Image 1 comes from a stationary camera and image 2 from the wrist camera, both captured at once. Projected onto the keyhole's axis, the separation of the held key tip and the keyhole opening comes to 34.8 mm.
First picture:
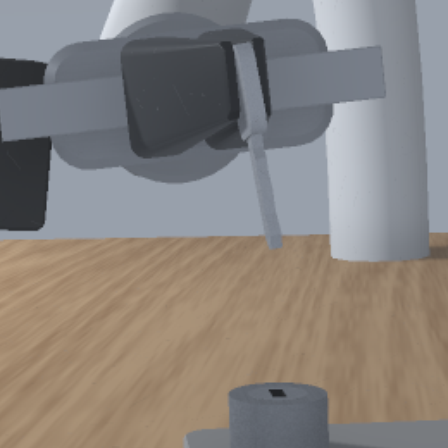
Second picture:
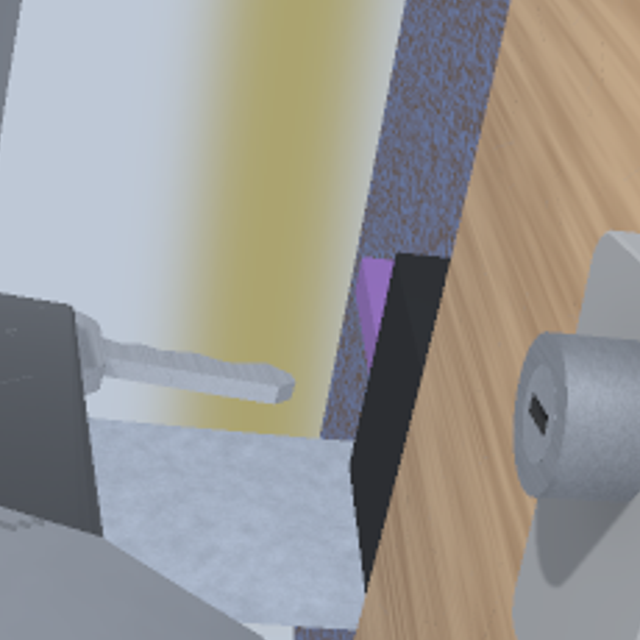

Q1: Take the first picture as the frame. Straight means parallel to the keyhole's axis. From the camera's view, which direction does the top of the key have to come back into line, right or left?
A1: Right

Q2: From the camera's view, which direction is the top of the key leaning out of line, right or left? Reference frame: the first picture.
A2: Left

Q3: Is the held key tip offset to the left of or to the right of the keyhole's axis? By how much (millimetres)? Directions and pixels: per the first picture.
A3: right, 1 mm

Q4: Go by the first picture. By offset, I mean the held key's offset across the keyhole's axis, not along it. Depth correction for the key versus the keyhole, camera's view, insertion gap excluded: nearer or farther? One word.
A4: farther

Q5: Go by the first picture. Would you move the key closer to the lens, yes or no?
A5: No

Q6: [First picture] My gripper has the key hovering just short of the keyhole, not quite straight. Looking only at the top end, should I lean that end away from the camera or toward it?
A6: Toward the camera.

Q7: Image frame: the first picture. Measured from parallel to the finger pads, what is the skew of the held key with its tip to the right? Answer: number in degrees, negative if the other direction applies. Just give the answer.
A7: 3.5
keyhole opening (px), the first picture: [277, 393]
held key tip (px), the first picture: [275, 248]
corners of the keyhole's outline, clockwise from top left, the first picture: [268, 389], [281, 388], [287, 397], [273, 397]
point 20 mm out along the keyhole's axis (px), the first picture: [275, 309]
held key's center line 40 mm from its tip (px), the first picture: [244, 80]
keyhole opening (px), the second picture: [538, 414]
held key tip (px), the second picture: [291, 386]
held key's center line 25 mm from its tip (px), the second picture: [113, 356]
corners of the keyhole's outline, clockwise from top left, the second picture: [533, 391], [549, 416], [544, 438], [528, 411]
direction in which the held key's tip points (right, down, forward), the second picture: [0.94, 0.18, 0.28]
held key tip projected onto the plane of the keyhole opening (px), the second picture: [533, 407]
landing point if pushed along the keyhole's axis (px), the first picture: [280, 395]
